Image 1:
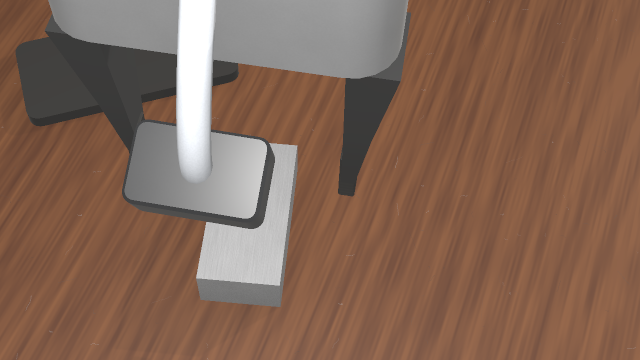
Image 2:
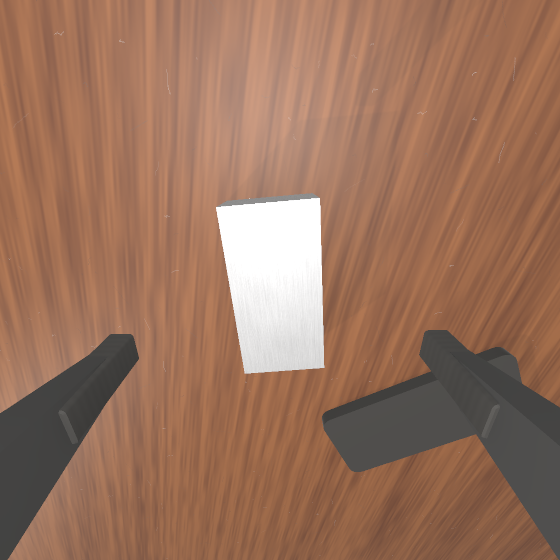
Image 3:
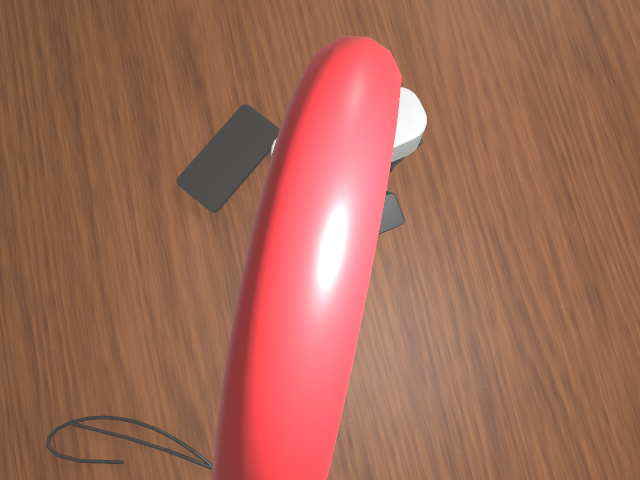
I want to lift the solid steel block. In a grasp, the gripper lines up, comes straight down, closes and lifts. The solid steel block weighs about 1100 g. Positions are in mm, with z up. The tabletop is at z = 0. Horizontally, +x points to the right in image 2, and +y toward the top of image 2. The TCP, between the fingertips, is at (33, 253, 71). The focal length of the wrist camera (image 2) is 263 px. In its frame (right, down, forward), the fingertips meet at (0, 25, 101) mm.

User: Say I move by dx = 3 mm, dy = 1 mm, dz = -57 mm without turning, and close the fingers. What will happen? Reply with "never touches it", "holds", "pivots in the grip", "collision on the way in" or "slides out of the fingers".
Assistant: holds

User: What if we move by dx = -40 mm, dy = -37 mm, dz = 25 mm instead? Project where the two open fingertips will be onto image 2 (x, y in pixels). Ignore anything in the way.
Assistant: (8, 479) and (321, 474)

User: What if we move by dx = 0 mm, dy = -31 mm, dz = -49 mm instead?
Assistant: (188, 339) and (369, 337)

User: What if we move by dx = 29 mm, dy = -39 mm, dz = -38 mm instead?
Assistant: (234, 361) and (423, 359)

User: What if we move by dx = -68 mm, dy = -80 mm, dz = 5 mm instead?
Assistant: (24, 493) and (252, 489)

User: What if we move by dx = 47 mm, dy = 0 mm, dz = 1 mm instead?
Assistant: (259, 348) and (545, 344)

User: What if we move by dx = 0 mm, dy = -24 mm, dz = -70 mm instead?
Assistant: (196, 311) and (360, 309)

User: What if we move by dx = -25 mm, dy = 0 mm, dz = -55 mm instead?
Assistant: (140, 288) and (330, 285)
